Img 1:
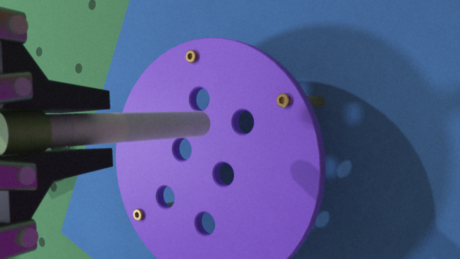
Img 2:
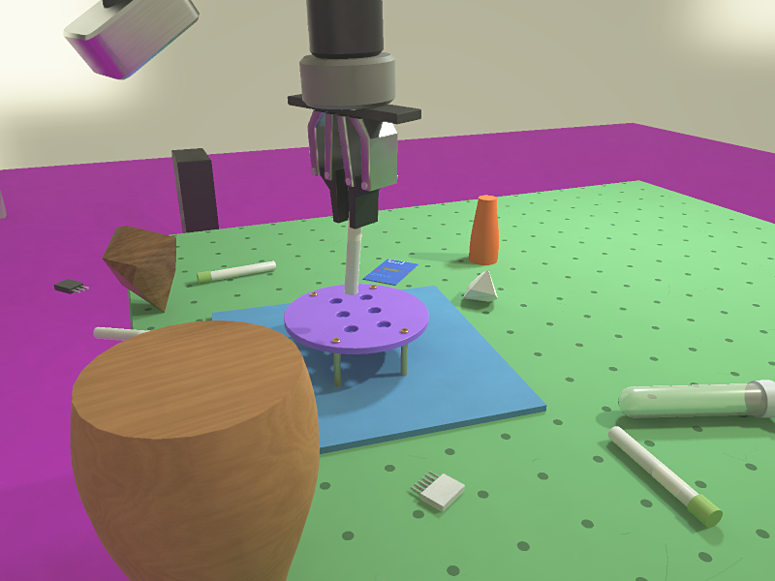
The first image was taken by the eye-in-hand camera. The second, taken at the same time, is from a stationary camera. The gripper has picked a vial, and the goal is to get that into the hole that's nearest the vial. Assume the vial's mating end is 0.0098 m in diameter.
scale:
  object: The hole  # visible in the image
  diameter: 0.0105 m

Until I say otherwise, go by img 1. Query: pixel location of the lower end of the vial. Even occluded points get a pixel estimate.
[201, 123]
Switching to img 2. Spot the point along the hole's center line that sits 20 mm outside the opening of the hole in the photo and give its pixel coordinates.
[350, 304]
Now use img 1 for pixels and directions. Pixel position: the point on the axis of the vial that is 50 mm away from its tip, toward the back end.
[92, 128]
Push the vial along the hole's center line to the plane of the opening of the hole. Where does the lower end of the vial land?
[241, 122]
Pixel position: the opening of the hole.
[242, 122]
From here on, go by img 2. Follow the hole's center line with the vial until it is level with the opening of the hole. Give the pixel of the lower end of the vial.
[351, 328]
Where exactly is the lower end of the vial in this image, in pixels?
[350, 293]
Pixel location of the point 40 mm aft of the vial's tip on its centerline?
[354, 238]
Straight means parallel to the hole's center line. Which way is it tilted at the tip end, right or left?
left
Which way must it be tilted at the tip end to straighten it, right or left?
right
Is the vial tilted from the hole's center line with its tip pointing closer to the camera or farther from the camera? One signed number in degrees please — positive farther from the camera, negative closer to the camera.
-5
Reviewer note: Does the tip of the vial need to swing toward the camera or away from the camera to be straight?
The tip needs to swing 5° away from the camera.
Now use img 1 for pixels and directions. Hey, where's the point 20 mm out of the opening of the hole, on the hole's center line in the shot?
[216, 123]
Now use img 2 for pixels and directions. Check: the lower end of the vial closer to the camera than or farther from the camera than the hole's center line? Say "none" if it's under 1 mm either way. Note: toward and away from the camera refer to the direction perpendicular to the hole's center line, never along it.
none
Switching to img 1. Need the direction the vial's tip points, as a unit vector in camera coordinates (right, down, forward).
[0.64, -0.04, 0.77]
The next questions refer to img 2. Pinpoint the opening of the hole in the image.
[350, 328]
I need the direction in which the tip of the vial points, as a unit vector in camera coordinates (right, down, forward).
[-0.08, 0.94, 0.33]
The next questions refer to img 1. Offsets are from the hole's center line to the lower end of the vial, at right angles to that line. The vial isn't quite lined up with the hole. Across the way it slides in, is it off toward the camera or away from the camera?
away
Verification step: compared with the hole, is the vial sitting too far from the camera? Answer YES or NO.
YES
